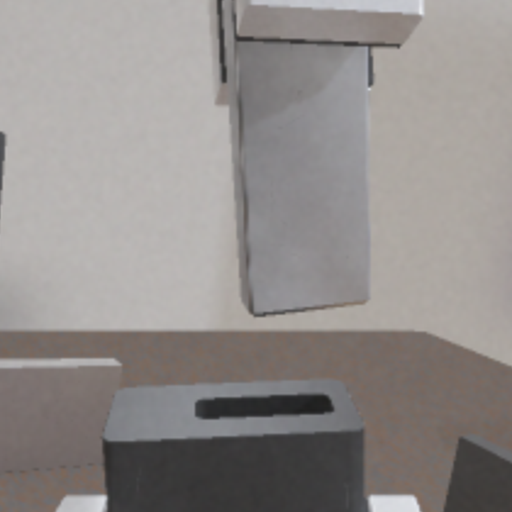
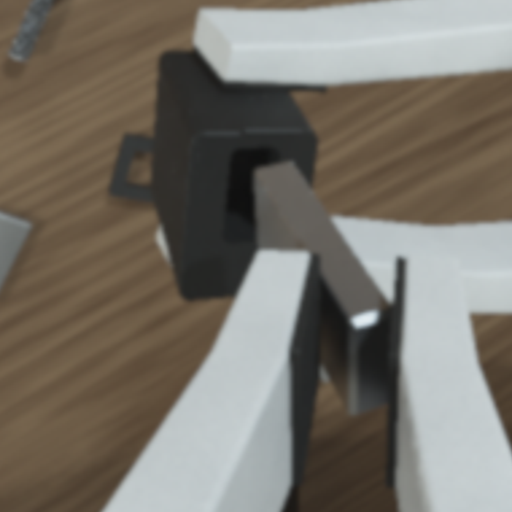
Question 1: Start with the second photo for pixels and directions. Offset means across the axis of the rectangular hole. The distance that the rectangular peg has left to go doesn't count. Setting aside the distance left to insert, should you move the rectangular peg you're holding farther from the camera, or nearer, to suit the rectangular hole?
Farther

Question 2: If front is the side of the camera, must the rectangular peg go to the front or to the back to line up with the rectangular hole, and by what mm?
To the back, 6.2 mm.

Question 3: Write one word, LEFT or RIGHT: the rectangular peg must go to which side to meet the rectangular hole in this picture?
LEFT

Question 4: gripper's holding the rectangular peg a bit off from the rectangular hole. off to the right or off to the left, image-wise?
to the right

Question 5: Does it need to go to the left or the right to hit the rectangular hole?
left

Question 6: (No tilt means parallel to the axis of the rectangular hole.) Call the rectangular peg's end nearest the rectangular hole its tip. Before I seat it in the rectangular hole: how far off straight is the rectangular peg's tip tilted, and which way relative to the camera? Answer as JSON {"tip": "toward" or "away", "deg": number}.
{"tip": "toward", "deg": 4}

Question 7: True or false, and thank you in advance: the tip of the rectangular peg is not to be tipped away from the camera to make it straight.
False

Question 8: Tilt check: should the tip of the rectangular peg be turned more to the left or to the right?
right

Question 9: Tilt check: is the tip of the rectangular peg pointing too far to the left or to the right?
left

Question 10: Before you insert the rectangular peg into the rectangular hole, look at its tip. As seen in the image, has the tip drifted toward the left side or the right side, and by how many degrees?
The left side, 4 degrees

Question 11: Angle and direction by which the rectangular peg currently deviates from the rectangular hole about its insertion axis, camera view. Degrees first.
9° counterclockwise

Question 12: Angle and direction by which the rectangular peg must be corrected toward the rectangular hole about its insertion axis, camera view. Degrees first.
9° clockwise

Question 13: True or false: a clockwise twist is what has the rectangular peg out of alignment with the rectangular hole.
False
